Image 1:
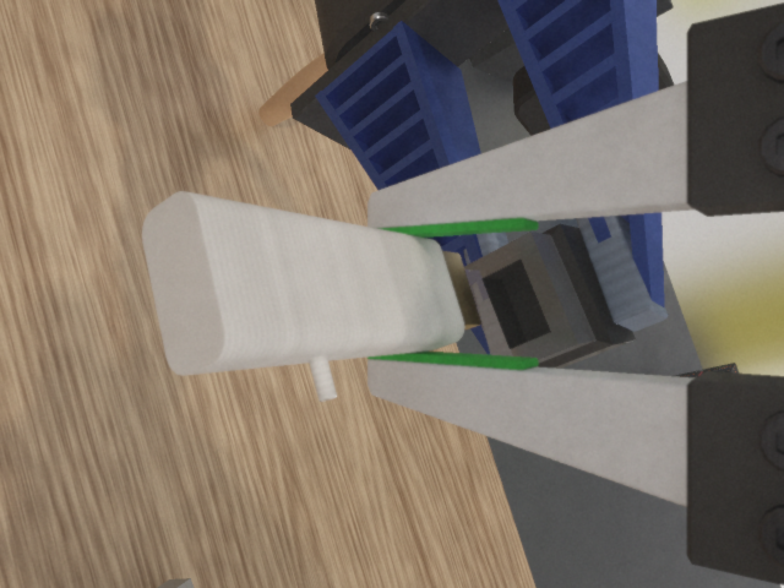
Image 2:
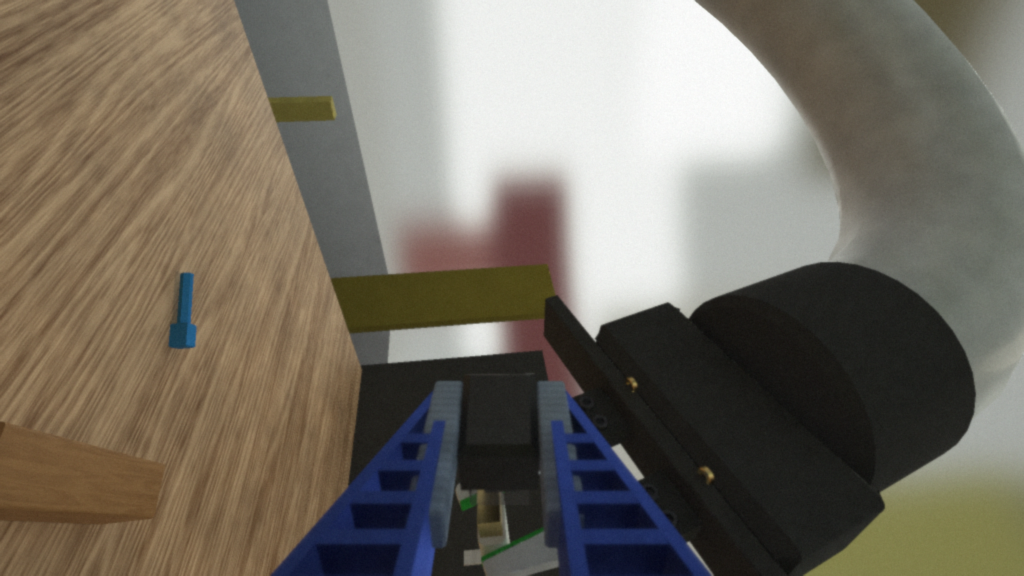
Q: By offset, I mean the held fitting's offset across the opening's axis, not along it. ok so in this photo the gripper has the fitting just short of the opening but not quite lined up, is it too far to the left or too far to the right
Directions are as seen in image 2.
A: too far to the left

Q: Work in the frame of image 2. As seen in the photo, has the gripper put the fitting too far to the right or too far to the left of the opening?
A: It has put it too far to the left.

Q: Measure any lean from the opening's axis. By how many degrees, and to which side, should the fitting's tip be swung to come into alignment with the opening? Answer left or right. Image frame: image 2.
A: 3 degrees, right

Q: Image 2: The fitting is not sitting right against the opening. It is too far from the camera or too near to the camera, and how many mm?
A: Too near to the camera, by 3 mm.
